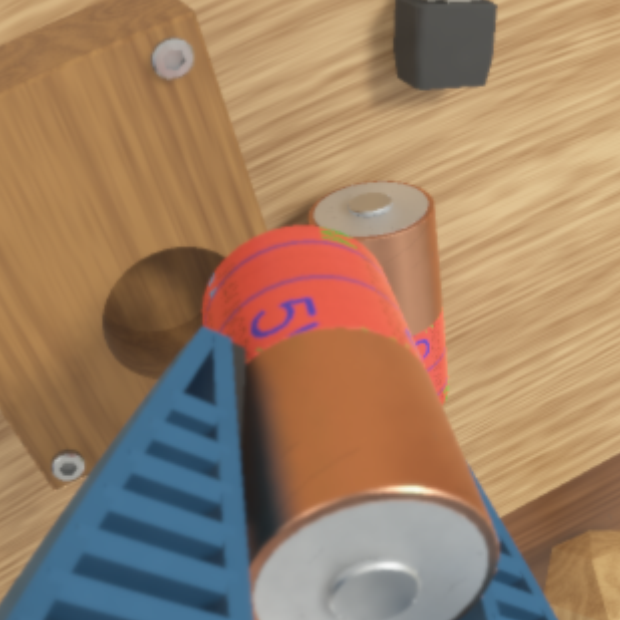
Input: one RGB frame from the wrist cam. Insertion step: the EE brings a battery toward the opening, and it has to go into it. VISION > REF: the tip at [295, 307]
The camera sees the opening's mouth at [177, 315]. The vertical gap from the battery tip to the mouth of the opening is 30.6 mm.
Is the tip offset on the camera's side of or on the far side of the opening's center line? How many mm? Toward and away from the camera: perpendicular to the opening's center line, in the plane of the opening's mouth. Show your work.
Tip at [295, 307], opening at [177, 315]
Gap along the axis ≈ 30.6 mm
Pushed straight in, it lands at [237, 220]
Its miss has a component of 55.8 px towards the camera
Scale that way ≈ 5.02 px/mm
Offset = 55.8 / 5.02 = 11.1 mm
Answer: 11.1 mm to the camera's side
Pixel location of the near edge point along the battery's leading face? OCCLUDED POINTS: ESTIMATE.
[260, 232]
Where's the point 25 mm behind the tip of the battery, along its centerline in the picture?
[327, 421]
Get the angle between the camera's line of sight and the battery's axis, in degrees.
34
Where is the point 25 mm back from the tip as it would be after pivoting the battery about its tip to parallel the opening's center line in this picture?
[363, 409]
